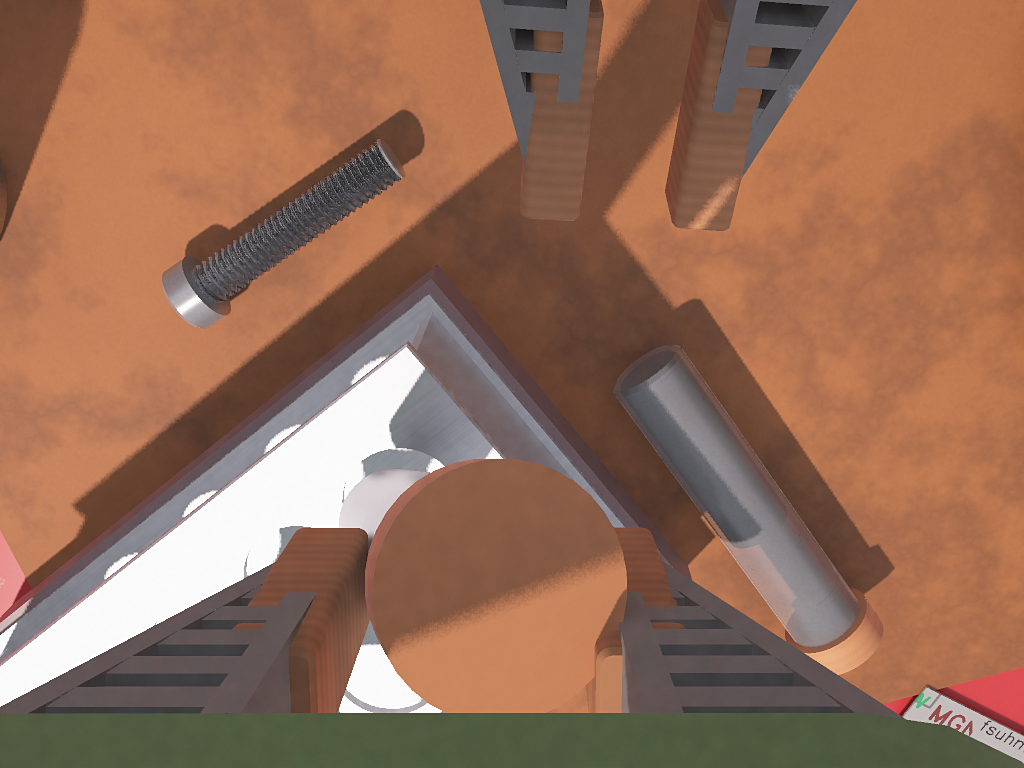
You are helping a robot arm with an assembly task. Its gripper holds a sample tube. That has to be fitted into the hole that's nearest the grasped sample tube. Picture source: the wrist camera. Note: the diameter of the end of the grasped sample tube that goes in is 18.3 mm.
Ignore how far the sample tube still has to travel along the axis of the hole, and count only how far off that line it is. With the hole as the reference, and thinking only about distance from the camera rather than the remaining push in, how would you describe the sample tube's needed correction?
Further from the camera
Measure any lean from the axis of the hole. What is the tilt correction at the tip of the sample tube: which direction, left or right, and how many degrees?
Right, 7°
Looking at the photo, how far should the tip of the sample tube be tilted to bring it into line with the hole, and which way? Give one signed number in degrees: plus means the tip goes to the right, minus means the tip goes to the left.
7°
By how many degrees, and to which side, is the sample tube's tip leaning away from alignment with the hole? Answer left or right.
7 degrees, left
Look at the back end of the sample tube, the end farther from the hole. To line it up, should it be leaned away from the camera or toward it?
Away
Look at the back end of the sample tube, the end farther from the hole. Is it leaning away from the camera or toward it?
Toward it
